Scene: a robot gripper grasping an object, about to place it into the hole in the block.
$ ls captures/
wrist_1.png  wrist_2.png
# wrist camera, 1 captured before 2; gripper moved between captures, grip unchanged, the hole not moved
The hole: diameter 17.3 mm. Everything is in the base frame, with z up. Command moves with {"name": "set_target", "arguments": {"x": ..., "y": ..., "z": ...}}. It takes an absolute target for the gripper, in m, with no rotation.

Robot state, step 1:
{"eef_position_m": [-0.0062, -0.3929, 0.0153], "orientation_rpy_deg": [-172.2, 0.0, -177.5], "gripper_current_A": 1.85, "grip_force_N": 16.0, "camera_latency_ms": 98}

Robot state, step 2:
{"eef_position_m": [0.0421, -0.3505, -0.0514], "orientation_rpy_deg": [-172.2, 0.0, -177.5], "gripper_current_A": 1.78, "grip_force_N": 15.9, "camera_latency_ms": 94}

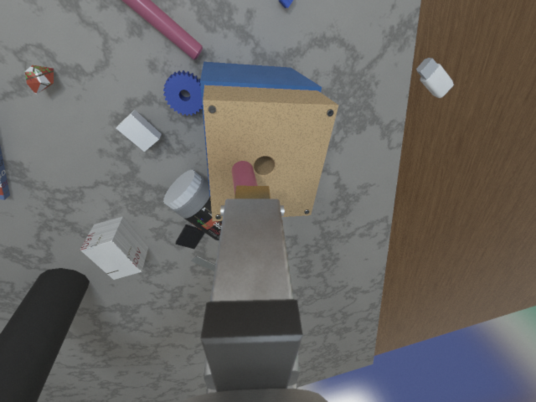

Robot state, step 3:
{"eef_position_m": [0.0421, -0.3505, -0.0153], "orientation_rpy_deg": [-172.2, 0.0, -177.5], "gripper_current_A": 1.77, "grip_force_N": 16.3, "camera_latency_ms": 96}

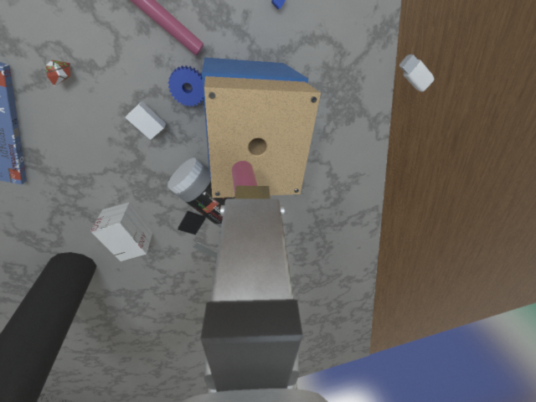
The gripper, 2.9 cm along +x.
{"name": "set_target", "arguments": {"x": 0.0711, "y": -0.3505, "z": -0.0153}}
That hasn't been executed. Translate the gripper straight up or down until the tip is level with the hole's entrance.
{"name": "set_target", "arguments": {"x": 0.0421, "y": -0.3505, "z": -0.0535}}
